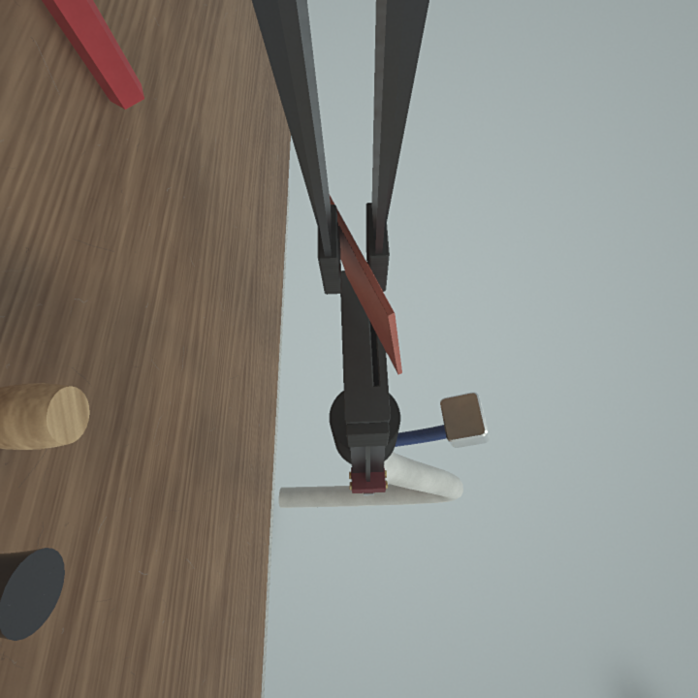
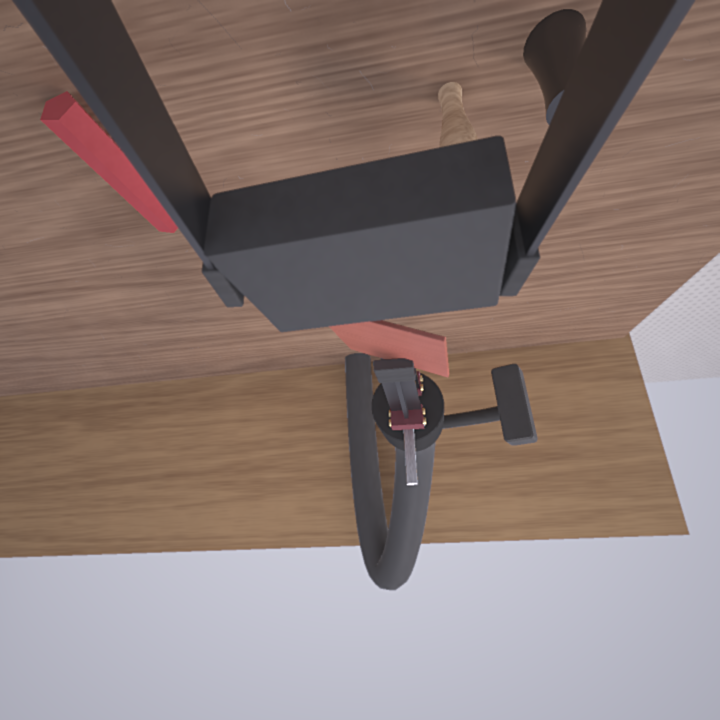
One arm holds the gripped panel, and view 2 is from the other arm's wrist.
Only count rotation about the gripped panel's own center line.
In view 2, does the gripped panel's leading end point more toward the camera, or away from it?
Toward

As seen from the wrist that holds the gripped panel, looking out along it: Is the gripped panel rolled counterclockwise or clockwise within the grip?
Counterclockwise

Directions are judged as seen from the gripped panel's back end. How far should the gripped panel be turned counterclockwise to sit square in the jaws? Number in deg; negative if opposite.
-22

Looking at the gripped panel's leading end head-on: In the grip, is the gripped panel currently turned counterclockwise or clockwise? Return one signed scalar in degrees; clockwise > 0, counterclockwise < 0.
+22
